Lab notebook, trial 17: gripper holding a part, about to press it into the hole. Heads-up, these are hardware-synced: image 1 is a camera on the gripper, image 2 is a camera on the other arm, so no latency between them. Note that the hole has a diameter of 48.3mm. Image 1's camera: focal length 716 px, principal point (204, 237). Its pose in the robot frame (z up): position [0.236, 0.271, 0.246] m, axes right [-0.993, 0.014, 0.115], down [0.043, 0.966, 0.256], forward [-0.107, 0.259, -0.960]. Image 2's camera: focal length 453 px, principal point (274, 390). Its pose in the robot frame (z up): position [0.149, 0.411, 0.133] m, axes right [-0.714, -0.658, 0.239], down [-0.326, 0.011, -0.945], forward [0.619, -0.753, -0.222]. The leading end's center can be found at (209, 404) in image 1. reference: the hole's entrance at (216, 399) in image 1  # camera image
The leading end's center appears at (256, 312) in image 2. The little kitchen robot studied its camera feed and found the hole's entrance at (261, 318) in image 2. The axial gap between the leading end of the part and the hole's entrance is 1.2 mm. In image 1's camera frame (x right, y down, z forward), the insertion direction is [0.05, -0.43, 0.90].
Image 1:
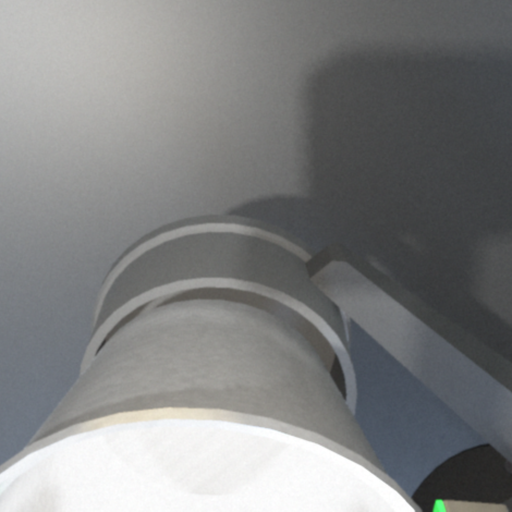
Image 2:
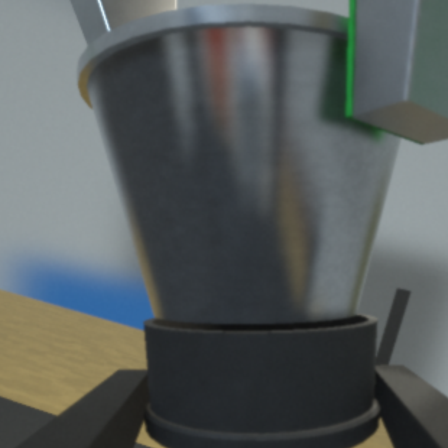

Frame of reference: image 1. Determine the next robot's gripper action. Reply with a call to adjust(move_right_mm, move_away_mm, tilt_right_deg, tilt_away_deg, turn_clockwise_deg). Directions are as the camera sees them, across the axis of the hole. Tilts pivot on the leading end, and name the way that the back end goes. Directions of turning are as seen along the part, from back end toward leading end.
adjust(1.2, -0.4, 0, 0, 0)
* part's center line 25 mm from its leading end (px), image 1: (202, 508)
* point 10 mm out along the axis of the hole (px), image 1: (214, 435)
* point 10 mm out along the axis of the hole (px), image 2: (260, 273)
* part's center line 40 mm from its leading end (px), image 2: (252, 116)
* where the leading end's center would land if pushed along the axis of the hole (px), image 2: (256, 318)
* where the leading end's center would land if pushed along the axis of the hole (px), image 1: (209, 400)
